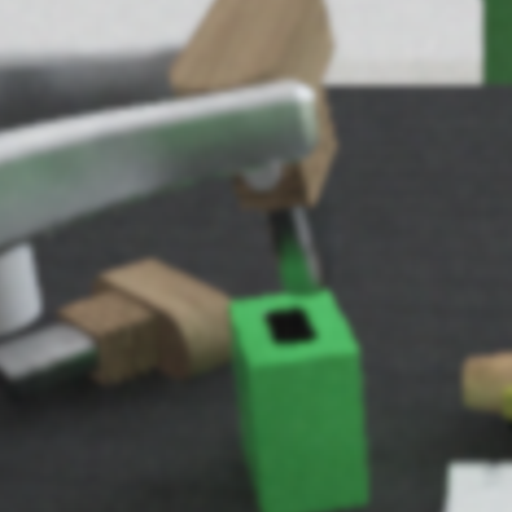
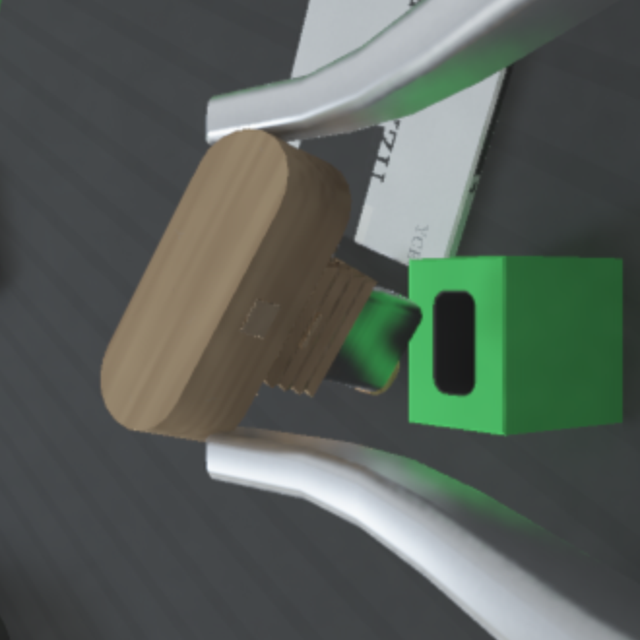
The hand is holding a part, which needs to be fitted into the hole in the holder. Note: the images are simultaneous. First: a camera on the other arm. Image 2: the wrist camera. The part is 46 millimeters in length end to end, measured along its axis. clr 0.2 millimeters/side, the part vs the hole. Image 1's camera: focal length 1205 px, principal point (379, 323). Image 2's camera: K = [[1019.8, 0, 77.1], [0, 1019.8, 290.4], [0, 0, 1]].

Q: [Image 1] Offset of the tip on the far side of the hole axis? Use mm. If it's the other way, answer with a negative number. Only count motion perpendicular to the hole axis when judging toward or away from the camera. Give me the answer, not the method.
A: 1

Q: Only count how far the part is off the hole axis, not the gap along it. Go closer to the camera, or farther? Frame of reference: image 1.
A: Closer.

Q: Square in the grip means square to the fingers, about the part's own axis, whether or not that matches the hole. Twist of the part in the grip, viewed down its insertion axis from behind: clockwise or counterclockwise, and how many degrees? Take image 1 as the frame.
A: Clockwise 26°

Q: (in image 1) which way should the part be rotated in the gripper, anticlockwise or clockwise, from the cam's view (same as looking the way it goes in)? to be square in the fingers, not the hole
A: anticlockwise

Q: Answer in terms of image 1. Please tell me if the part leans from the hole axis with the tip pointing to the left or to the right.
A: Right

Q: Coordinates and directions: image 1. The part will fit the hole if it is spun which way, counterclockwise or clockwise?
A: counterclockwise

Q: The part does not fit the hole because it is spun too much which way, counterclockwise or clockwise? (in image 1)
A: clockwise

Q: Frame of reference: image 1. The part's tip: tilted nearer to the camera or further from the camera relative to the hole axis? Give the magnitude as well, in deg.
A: 13° further

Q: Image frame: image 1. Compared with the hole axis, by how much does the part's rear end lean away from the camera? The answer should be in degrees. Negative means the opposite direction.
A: -13
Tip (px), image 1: (313, 270)
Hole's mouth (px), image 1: (289, 325)
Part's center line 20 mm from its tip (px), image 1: (287, 168)
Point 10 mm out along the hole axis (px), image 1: (284, 270)
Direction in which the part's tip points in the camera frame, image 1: [0.17, 0.77, 0.62]
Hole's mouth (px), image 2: (453, 342)
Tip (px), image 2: (386, 343)
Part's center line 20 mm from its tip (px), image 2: (309, 319)
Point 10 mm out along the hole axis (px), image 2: (408, 344)
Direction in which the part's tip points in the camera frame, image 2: [0.74, 0.20, 0.64]
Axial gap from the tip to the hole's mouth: 9 mm
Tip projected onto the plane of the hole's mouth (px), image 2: (428, 342)
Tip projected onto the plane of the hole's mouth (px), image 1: (318, 320)

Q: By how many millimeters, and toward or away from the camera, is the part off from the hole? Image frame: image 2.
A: 5 mm away from the camera.

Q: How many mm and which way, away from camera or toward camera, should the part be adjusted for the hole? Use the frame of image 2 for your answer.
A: 5 mm toward the camera.

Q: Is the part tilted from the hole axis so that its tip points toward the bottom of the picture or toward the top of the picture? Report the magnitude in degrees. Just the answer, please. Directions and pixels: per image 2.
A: 11° down
